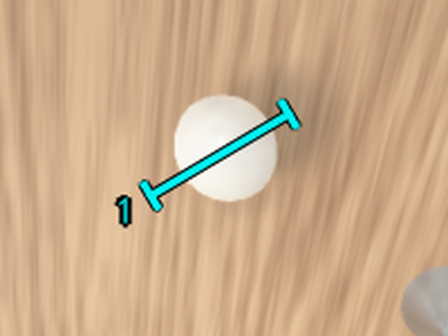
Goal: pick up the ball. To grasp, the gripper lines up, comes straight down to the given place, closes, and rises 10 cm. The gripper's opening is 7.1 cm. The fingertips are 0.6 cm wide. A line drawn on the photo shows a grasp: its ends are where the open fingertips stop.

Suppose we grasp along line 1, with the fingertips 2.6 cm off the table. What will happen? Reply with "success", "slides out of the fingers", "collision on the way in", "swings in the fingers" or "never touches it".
success
